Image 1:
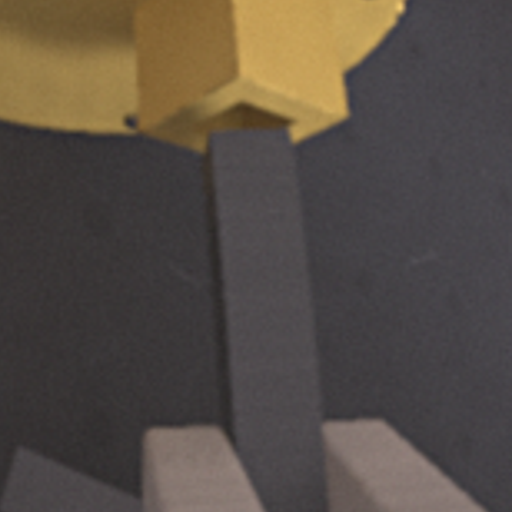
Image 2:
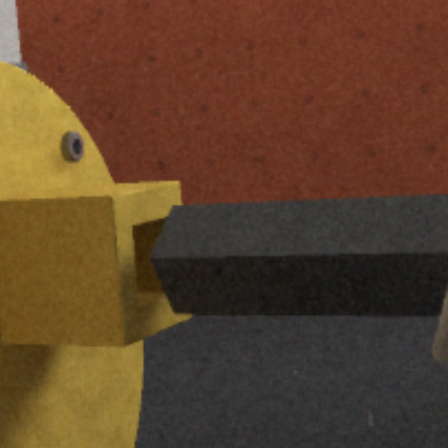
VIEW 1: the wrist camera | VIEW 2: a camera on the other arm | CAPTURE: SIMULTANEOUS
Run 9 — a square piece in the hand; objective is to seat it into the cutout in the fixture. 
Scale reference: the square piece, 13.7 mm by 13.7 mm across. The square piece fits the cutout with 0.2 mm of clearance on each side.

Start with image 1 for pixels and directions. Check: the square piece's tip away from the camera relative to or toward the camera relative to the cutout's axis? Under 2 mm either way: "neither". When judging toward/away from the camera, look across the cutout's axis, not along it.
neither

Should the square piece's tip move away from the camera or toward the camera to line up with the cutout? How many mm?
away, 0.1 mm

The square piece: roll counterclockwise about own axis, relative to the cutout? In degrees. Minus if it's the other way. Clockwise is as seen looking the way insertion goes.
+35

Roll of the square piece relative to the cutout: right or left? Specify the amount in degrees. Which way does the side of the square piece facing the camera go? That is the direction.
left, 35°

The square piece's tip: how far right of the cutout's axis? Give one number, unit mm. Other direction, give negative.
-0.1

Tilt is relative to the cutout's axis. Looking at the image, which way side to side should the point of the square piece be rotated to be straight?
Right

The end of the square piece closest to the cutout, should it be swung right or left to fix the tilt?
It should be swung right.

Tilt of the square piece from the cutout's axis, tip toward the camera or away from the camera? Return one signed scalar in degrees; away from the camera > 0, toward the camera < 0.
-2

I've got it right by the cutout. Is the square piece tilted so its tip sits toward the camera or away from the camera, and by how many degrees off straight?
Tip toward the camera, 2°
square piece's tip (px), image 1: (244, 145)
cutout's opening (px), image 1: (243, 125)
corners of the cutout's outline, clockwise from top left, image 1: (186, 129), (241, 100), (299, 121), (244, 148)
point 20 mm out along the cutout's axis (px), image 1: (250, 234)
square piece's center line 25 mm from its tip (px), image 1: (258, 286)
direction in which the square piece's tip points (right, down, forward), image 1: [-0.04, -0.93, 0.37]
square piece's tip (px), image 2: (173, 259)
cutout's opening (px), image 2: (154, 259)
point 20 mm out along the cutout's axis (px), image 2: (258, 258)
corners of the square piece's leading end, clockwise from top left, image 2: (172, 205), (195, 261), (174, 314), (149, 258)
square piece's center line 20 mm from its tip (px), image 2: (281, 257)
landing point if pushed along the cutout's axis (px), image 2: (154, 260)
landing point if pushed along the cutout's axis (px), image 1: (242, 125)
